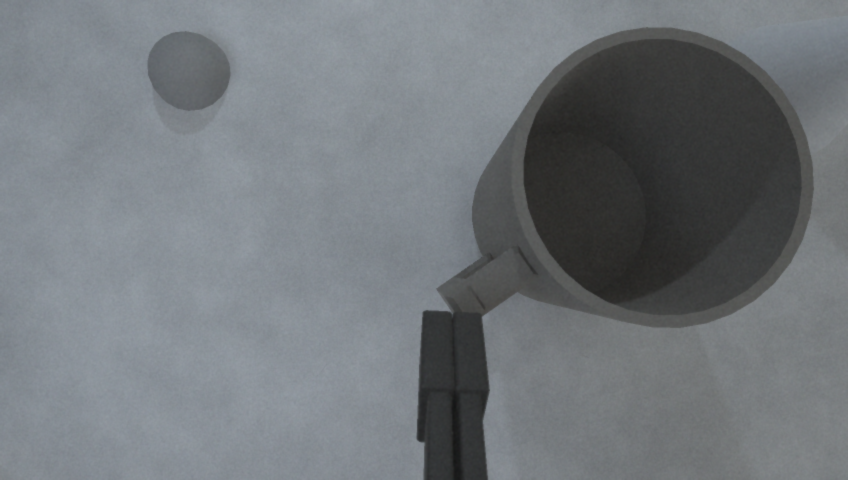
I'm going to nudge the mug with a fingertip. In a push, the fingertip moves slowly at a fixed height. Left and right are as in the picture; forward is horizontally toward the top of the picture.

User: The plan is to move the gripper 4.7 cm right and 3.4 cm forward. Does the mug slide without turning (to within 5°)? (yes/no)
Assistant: yes

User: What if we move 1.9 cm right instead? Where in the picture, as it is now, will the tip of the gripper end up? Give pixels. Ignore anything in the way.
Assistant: [514, 340]

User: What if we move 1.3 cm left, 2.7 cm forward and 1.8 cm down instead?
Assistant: [404, 250]
